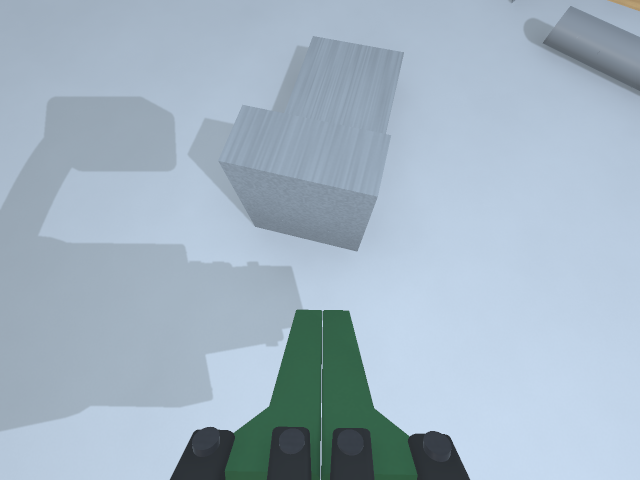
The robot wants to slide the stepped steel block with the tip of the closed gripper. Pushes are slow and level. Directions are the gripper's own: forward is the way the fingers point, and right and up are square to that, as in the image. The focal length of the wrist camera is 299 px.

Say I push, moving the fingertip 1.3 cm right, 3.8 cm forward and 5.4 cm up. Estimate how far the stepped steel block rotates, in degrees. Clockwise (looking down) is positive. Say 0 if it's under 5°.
-15

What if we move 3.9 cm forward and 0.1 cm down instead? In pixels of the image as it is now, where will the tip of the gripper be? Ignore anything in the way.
[322, 293]

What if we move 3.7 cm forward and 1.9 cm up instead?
[323, 255]

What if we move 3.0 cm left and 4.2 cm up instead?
[228, 223]

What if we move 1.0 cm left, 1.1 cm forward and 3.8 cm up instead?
[296, 226]

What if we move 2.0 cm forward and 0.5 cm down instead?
[322, 322]

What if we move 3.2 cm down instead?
[321, 411]
